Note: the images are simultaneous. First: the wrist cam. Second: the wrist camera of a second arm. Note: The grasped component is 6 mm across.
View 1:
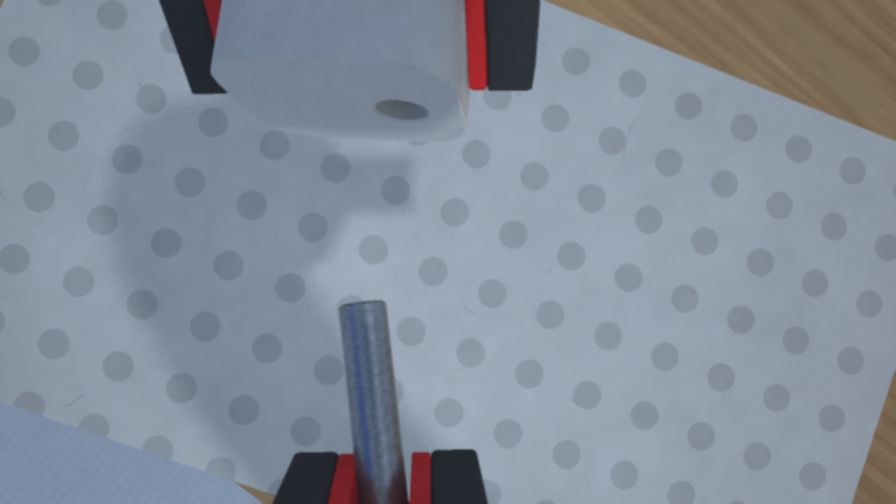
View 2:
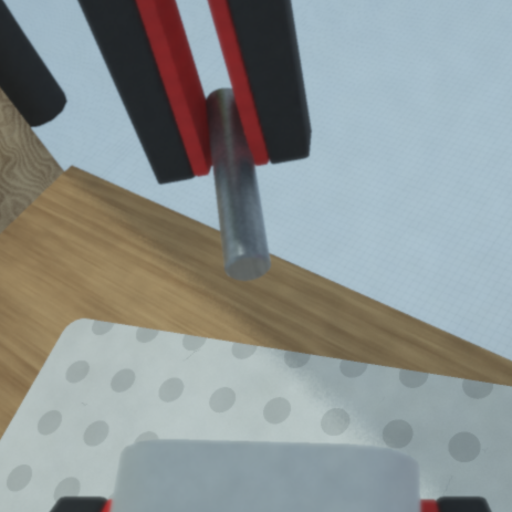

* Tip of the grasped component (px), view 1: [362, 302]
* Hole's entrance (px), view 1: [401, 112]
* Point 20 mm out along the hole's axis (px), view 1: [384, 258]
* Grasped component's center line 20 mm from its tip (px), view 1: [379, 465]
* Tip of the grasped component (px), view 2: [248, 269]
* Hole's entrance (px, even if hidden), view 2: [212, 474]
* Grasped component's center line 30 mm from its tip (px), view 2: [225, 108]
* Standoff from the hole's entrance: 26 mm
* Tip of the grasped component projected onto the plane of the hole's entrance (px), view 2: [226, 471]
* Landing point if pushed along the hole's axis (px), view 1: [386, 106]
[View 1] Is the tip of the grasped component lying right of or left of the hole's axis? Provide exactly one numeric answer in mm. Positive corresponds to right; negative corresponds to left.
-2
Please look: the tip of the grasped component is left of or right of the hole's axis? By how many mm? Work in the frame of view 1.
Left, 2 mm
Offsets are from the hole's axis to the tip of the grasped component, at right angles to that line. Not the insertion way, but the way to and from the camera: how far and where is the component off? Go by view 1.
1 mm too close to the camera
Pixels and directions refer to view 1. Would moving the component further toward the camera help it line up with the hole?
No
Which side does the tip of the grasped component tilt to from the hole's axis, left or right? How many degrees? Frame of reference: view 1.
Left, 13°
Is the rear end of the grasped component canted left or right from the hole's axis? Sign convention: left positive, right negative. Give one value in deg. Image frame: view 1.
-13
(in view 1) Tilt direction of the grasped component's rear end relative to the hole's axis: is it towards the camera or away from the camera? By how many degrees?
Away, 1°
